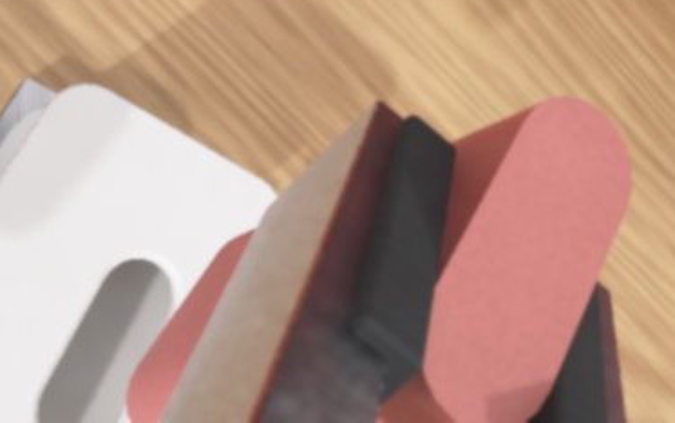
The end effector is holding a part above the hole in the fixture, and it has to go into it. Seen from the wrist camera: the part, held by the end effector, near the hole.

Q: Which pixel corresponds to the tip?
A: x=215, y=333
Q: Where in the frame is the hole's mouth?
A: x=112, y=349
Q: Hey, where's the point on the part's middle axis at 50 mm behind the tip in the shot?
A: x=365, y=294
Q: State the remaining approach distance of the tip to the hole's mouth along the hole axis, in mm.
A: 42 mm
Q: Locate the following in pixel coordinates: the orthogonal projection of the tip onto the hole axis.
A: x=214, y=334
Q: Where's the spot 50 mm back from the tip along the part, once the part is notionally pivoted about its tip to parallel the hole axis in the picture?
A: x=397, y=306
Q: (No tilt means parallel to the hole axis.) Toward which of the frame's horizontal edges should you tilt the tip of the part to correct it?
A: Toward the top edge
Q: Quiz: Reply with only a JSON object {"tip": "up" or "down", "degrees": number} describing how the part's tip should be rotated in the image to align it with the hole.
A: {"tip": "up", "degrees": 2.1}
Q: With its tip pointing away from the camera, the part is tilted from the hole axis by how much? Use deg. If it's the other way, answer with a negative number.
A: 4.6
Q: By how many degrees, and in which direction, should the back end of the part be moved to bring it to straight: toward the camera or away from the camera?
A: 4.6°, away from the camera
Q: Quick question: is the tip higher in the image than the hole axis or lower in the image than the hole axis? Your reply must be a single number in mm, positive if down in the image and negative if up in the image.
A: 0
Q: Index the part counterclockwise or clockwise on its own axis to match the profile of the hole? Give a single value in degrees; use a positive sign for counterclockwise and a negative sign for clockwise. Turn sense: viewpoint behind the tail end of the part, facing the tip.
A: 9.7
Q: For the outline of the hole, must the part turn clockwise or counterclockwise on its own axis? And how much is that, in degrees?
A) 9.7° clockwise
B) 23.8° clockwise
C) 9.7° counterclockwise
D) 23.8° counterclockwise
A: C
